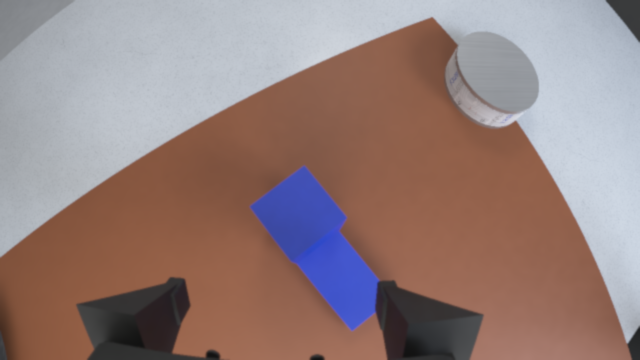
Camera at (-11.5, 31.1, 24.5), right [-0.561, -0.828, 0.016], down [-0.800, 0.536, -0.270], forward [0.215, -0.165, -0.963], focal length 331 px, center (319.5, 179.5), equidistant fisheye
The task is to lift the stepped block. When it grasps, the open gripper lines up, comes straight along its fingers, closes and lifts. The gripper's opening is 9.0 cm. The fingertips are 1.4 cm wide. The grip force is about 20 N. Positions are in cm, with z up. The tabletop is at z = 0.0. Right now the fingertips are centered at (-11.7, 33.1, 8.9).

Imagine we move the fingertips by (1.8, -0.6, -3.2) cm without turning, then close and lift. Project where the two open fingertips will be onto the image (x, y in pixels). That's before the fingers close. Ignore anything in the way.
(201, 257) and (356, 259)

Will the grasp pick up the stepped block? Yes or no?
No

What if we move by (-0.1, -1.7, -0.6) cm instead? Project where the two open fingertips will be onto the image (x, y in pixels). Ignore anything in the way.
(220, 277) and (401, 276)

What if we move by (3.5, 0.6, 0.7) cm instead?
(141, 237) and (324, 241)
